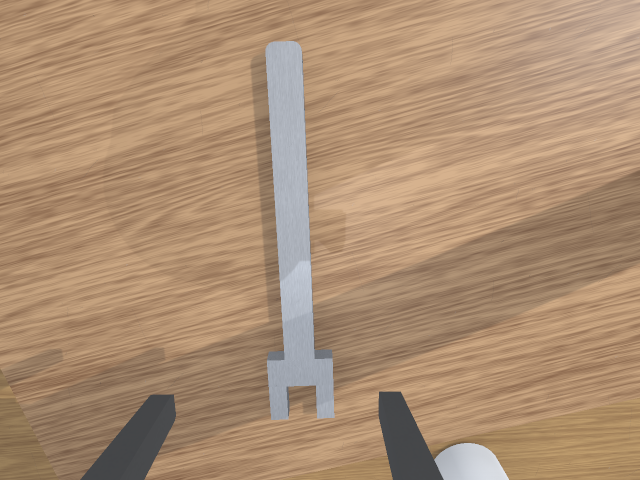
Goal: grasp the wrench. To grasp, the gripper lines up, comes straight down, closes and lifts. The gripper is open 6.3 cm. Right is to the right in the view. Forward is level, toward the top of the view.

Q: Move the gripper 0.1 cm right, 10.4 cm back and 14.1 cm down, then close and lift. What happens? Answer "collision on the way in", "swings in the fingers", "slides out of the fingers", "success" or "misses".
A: swings in the fingers
